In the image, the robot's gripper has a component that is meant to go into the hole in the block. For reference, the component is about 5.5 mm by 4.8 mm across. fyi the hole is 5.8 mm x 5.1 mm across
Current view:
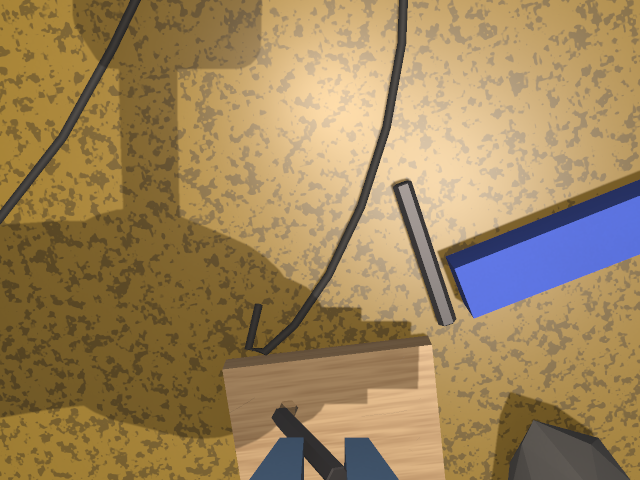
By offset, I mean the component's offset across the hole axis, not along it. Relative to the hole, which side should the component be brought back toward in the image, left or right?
Right
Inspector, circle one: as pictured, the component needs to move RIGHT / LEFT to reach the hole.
Right
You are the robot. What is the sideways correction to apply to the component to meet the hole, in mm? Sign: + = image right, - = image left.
+1.8 mm
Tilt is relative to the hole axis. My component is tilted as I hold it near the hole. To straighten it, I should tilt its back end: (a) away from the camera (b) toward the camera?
a
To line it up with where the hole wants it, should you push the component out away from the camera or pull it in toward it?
Push out
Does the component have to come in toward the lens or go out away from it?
out
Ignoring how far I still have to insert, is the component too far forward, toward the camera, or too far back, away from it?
It's too far forward.
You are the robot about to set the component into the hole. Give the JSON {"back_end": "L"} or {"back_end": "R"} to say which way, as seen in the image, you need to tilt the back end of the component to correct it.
{"back_end": "L"}
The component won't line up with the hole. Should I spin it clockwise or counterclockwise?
Spin it 7° counterclockwise.
